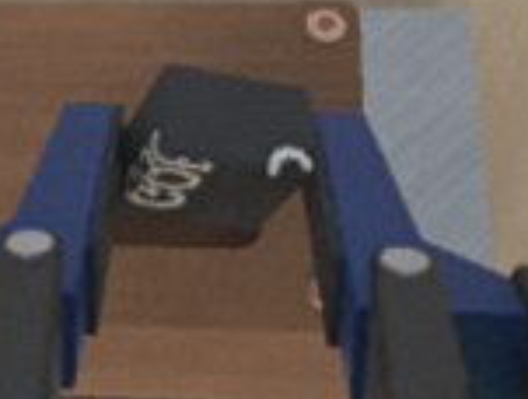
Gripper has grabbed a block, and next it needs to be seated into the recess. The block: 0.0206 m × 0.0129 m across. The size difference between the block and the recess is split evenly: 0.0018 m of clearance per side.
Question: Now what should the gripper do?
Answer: Swing the block's back end 22° to the left and 6° further from the camera, pivoting on its leading end. Move the block 1.9 mm to the left and 3.3 mm further from the camera. Then push it straight in.
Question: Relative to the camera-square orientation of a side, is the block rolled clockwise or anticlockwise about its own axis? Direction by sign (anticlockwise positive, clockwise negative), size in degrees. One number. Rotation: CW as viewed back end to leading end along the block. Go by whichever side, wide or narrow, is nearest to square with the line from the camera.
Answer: +34
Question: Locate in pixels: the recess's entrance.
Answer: [181, 194]
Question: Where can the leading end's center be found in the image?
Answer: [190, 178]
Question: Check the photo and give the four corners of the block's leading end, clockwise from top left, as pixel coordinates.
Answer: [127, 130], [254, 152], [254, 227], [123, 206]
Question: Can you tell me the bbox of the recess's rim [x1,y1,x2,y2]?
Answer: [96, 142, 263, 250]
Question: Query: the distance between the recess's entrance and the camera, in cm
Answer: 18.2 cm
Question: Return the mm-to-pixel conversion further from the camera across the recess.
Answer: 6.3
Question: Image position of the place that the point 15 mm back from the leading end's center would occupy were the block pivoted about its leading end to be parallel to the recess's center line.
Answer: [180, 130]
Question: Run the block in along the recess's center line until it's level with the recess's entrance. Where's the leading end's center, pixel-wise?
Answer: [198, 211]
